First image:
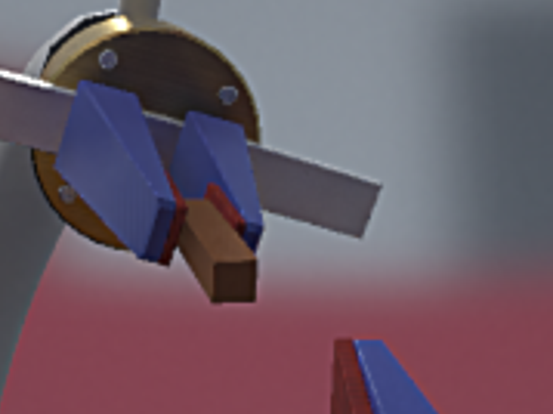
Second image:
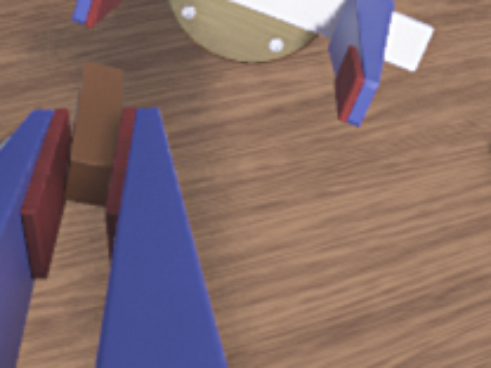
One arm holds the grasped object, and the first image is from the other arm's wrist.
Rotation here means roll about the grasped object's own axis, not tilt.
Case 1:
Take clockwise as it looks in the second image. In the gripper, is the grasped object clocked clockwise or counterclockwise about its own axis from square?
Clockwise
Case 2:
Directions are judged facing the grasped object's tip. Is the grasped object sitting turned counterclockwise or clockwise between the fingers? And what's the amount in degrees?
15.6° counterclockwise
